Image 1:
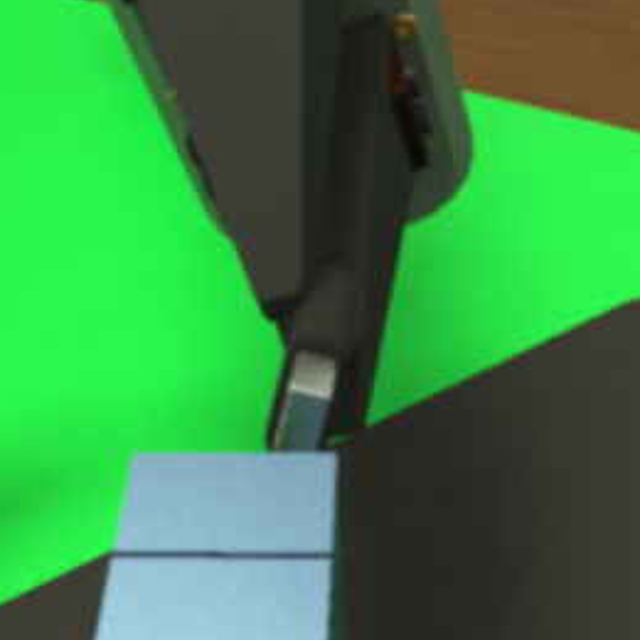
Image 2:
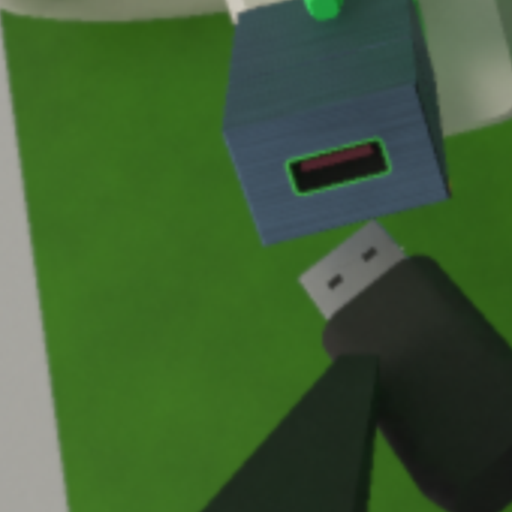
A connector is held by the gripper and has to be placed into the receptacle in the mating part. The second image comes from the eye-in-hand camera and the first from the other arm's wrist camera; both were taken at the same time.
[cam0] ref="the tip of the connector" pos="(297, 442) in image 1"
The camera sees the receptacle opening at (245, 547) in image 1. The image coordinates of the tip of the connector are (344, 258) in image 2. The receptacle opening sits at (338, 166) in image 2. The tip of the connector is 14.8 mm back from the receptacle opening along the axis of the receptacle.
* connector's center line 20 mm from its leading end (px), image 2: (406, 338)
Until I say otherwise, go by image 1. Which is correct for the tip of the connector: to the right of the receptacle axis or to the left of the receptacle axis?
right
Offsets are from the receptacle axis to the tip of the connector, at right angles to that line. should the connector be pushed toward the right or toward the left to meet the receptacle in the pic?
toward the left
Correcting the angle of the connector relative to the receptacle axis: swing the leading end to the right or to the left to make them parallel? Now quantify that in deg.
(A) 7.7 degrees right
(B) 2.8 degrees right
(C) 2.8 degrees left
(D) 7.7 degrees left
B
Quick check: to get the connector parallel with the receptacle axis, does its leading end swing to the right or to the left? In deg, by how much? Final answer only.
2.8 degrees right
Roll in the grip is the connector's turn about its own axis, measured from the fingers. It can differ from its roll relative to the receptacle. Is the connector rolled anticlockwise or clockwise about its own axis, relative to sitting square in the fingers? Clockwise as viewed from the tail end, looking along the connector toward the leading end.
anticlockwise
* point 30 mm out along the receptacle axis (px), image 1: (266, 355)
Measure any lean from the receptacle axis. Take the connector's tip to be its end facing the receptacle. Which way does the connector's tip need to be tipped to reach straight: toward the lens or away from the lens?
Away from the lens, by 20.9°.
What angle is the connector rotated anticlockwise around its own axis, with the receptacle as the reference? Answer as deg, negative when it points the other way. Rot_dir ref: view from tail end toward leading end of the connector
15.1
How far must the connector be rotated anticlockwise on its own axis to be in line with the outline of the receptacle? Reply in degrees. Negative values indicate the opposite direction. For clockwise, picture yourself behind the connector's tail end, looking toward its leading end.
-15.1
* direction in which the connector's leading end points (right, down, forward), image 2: [-0.43, -0.28, 0.86]
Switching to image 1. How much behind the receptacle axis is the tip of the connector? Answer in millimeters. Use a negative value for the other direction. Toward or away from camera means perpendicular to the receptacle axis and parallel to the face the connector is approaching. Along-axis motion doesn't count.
-1
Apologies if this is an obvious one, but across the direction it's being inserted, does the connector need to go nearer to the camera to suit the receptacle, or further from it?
further
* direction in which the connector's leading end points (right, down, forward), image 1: [-0.02, 0.40, -0.92]
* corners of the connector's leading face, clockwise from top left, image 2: (297, 277), (374, 216), (391, 240), (315, 300)
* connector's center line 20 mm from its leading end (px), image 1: (309, 380)
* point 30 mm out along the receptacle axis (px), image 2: (339, 303)
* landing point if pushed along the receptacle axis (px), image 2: (344, 194)
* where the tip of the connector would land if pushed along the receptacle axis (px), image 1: (289, 544)
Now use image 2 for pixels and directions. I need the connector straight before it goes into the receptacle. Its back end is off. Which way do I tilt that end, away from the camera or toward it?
Away from the camera.
